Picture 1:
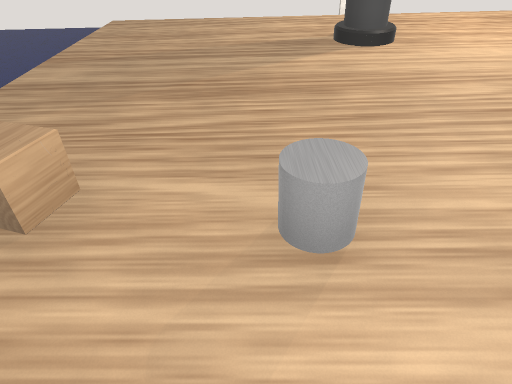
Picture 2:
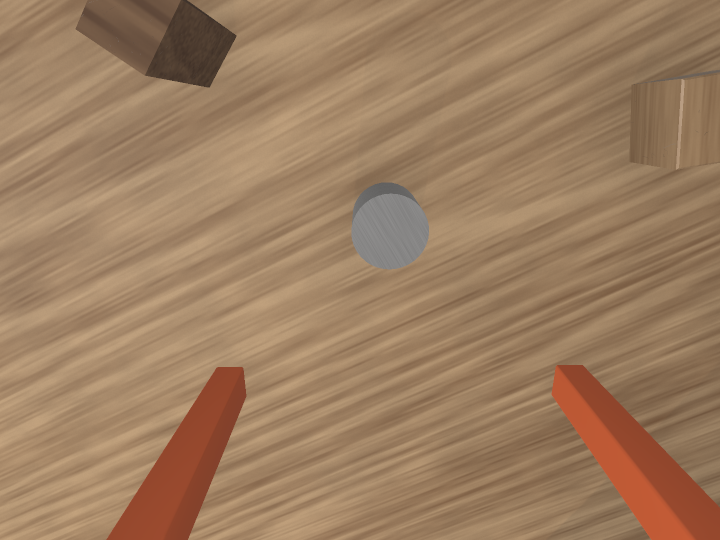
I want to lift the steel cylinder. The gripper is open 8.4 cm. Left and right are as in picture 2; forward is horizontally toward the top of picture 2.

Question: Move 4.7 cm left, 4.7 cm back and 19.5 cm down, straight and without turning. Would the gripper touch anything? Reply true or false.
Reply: true
